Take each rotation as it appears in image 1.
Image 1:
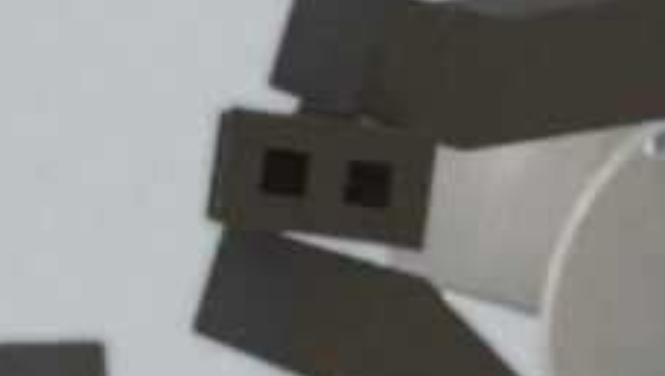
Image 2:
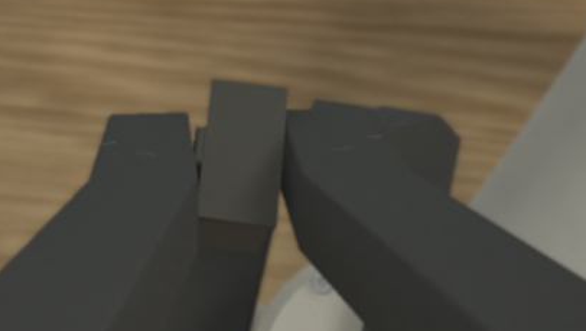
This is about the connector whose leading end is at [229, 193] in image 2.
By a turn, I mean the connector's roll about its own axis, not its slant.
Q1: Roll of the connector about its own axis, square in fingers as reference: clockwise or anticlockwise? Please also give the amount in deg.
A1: Anticlockwise, 9°
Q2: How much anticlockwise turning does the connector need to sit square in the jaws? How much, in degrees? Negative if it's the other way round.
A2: -9
